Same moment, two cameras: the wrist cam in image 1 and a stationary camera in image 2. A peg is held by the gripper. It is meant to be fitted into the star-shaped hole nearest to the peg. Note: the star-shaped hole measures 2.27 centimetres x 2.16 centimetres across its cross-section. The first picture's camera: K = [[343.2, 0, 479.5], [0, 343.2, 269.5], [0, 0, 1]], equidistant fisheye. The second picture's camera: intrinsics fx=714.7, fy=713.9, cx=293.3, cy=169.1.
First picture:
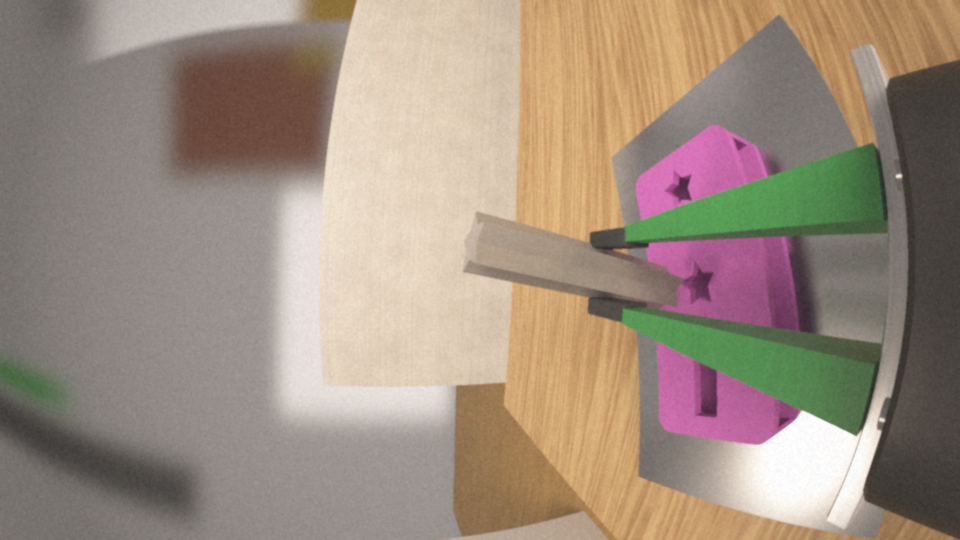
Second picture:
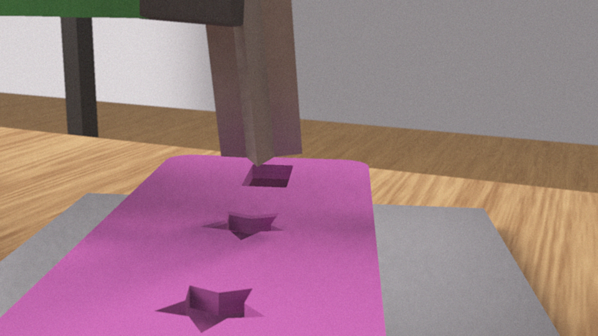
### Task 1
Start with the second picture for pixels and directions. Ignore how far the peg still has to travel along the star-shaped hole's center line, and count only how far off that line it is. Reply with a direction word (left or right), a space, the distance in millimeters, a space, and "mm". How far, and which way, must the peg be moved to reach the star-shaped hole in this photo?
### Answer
left 4 mm

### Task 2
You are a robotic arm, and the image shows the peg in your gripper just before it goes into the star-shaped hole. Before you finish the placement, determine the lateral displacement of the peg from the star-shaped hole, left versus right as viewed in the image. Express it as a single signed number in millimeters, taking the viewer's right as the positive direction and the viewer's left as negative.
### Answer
+4 mm

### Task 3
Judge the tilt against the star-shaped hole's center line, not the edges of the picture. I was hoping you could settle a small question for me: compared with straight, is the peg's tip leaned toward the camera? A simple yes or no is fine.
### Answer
No

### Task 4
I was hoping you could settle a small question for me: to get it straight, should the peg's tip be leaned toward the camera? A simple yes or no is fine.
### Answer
Yes

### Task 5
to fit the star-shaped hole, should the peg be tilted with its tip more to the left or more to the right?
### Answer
left

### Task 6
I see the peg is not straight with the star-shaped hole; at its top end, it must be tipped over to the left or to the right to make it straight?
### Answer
It must be tipped to the right.

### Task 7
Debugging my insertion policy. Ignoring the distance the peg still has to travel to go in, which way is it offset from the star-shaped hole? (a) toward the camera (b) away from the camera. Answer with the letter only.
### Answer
b

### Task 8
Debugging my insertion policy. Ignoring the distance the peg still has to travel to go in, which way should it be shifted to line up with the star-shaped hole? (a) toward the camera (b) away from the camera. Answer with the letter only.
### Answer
a
